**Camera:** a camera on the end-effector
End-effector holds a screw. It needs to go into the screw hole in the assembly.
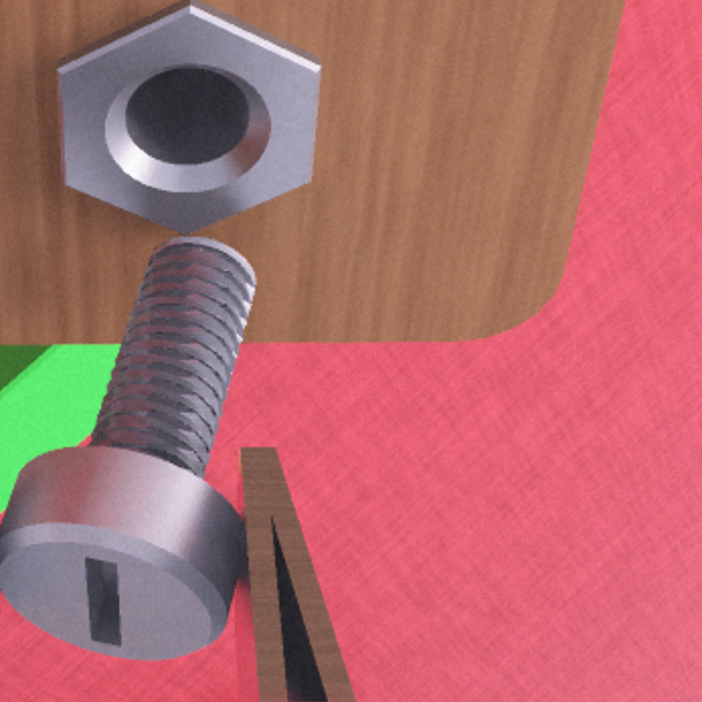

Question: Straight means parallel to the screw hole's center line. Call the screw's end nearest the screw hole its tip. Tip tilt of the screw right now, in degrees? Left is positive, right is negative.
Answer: -15°
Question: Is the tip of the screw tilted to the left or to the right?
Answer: The tip is tilted to the right.
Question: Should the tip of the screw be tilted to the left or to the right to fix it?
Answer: The tip should be tilted to the left.
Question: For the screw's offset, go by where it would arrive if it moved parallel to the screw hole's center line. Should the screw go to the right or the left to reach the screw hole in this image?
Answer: The left
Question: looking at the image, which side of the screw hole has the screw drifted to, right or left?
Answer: right
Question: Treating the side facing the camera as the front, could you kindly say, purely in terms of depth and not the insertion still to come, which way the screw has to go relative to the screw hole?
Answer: Toward the front
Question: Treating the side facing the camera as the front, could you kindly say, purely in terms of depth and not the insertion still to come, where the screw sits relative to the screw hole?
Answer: Behind it
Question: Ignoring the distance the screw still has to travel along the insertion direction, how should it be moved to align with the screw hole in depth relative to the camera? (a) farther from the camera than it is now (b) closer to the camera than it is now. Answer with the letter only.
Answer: b
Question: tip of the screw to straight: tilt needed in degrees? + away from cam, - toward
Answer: +6°
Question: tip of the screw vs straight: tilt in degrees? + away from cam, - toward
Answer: -6°
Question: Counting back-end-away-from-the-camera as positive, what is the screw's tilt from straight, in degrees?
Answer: 6 degrees
